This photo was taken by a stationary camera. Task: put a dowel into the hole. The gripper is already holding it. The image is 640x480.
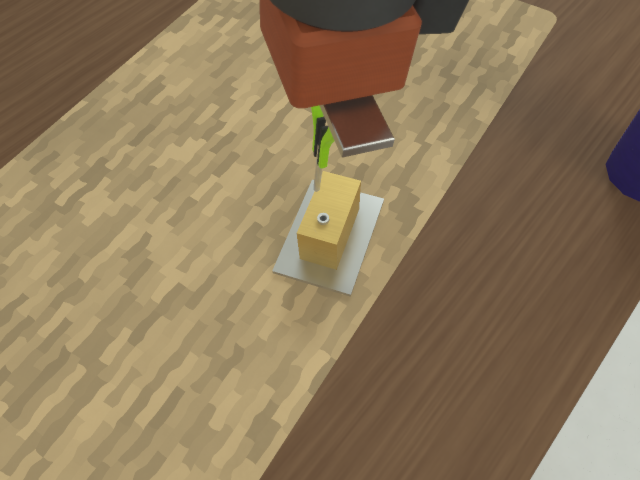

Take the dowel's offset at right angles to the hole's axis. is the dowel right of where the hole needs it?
no
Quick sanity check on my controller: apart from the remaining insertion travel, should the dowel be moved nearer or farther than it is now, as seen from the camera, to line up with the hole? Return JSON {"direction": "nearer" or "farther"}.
{"direction": "nearer"}
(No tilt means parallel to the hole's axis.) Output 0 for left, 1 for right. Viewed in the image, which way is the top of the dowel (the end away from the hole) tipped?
1
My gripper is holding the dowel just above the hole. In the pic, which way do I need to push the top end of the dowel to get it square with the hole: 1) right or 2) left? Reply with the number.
2
